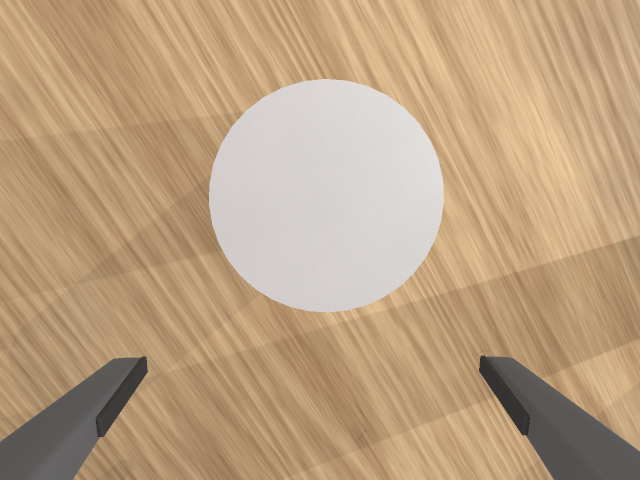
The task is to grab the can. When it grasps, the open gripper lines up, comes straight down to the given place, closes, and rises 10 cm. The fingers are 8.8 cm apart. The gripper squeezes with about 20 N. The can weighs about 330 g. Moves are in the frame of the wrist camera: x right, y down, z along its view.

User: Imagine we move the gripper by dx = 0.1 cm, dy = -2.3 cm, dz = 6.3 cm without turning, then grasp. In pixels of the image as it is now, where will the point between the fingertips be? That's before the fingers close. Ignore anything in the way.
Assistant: (319, 263)

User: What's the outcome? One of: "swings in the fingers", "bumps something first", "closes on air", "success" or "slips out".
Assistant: slips out
